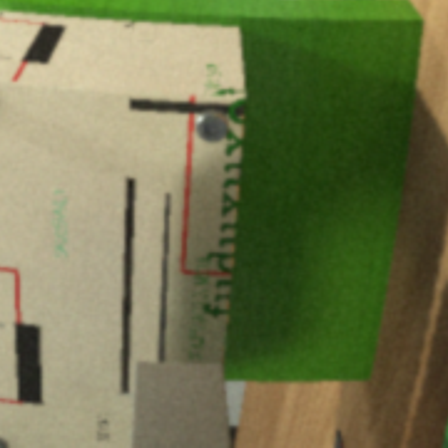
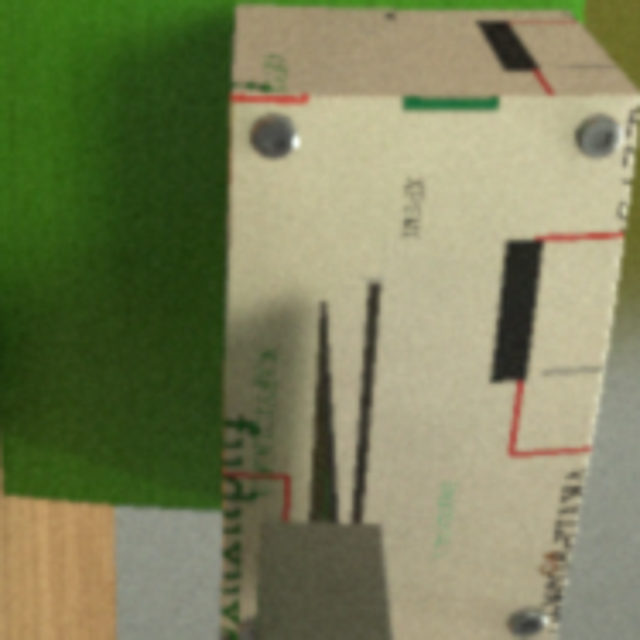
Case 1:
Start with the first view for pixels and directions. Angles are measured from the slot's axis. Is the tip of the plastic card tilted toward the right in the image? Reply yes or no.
no
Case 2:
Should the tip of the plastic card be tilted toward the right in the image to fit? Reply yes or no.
yes
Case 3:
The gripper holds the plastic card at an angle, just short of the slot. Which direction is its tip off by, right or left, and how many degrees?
Left, 1.7 degrees
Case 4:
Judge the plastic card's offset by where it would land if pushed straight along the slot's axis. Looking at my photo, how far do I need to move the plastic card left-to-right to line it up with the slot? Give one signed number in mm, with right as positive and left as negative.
-6.9 mm
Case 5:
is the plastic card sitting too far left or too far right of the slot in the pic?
too far right
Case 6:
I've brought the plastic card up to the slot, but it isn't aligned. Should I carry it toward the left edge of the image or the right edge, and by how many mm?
The left edge, 6.9 mm
